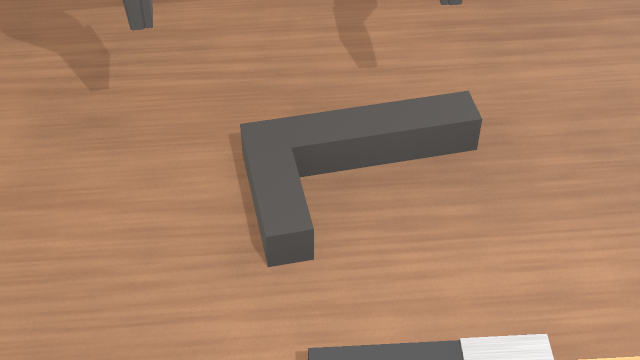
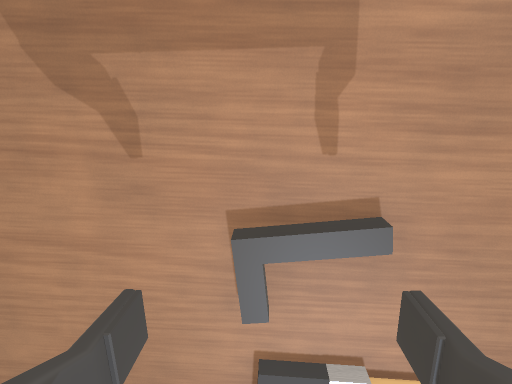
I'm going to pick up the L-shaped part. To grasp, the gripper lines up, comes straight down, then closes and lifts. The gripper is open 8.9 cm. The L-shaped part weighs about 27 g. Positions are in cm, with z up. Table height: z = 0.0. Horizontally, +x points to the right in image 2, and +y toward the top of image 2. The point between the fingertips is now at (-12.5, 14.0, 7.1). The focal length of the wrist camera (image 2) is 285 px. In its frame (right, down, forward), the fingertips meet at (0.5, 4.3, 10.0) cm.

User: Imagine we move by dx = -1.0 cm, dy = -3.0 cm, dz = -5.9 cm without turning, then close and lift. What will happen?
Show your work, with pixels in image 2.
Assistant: Open fingertips: (174, 289) and (327, 290)
Their height above the table: 1.2 cm
Way in: clear.
The fingers overlap it by 0.4 cm from their tips.
Width at the pads: 1.6 cm
Once gripped, the pads press on it head-on.
Weight: about 27 g
Center of mass: (291, 255), 3.0 cm horizontally from the middle of where it's gripped
The pads can hold that.
Answer: It's held firmly, and lifts cleanly.
